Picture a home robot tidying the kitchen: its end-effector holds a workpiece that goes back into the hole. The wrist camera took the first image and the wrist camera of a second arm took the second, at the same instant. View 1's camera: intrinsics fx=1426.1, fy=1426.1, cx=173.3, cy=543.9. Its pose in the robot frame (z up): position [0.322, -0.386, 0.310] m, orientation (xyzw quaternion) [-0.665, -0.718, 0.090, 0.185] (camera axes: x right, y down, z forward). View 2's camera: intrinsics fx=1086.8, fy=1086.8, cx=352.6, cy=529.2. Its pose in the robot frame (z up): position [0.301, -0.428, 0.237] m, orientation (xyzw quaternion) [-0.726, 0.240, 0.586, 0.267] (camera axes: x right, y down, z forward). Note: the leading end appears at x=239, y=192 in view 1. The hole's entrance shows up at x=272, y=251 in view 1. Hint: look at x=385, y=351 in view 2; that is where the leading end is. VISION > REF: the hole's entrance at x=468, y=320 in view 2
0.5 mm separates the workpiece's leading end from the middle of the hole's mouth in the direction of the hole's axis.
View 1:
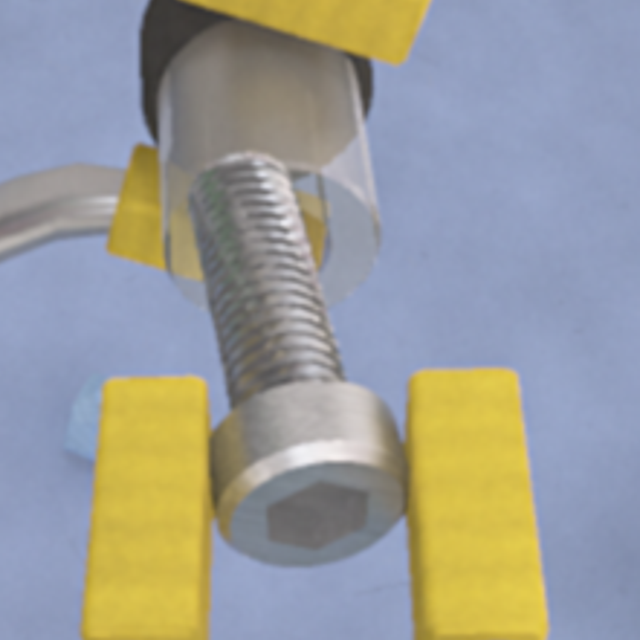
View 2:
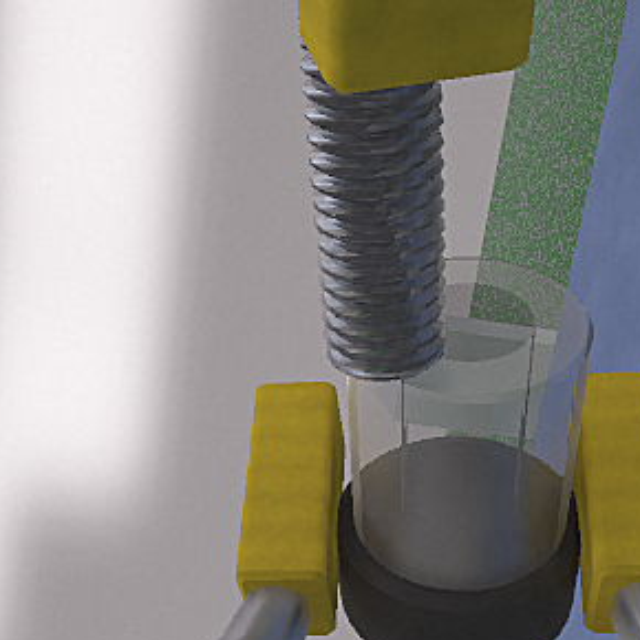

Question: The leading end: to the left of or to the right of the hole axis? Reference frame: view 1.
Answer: Left
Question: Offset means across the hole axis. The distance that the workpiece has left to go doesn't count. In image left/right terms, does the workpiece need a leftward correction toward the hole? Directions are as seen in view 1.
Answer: No
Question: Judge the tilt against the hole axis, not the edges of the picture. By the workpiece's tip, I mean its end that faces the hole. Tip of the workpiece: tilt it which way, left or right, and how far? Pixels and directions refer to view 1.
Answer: 6° to the right
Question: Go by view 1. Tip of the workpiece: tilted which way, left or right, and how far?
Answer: 6° to the left
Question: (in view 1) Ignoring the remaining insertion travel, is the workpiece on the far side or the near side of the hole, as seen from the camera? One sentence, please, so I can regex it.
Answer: It is on the near side.
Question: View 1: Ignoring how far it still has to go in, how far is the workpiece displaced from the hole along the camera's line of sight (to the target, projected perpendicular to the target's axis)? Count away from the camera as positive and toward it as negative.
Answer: -6.6 mm
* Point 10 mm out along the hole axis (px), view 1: x=281, y=345
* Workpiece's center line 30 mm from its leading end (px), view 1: x=316, y=514
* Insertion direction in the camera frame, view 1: [-0.03, -0.81, 0.58]
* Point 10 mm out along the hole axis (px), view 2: x=474, y=184
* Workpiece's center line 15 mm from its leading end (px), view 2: x=374, y=120
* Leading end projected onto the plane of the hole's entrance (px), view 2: x=385, y=358
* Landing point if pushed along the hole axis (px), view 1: x=239, y=187
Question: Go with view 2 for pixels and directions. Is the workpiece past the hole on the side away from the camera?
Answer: No
